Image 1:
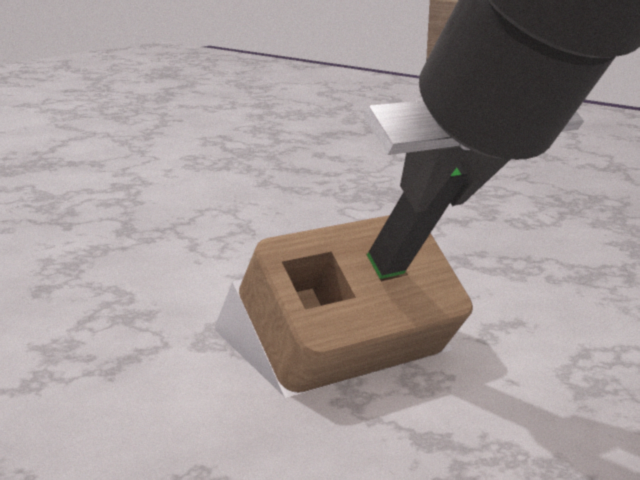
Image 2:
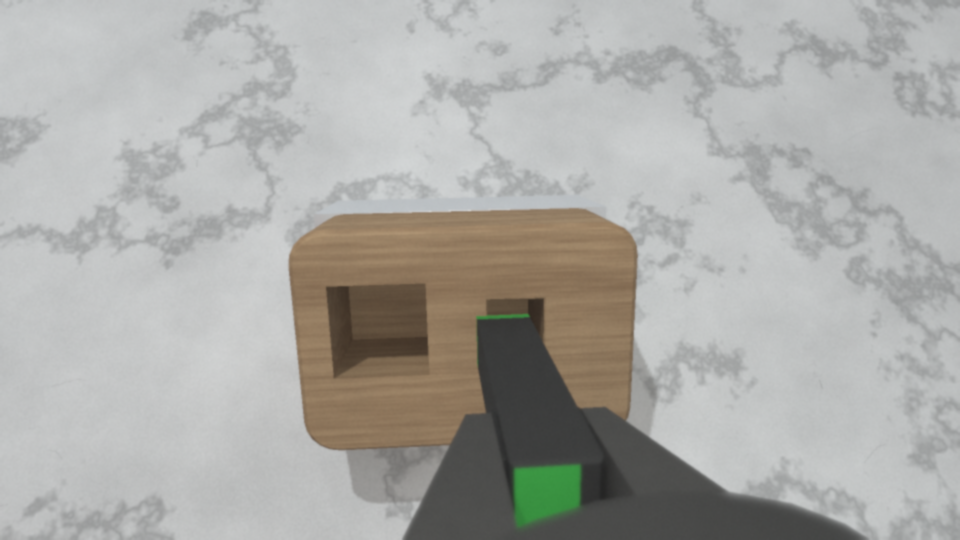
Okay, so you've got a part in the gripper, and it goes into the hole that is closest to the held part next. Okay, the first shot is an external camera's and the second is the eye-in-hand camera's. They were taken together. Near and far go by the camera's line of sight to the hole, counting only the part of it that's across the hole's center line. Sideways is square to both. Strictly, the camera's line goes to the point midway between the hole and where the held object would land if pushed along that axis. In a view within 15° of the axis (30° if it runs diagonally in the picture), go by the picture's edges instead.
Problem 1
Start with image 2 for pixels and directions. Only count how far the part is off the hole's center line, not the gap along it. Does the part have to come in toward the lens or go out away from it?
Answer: in

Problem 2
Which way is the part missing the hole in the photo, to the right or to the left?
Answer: It's missing it to the left.

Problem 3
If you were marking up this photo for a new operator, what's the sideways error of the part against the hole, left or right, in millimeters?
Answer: Left, 4.8 mm
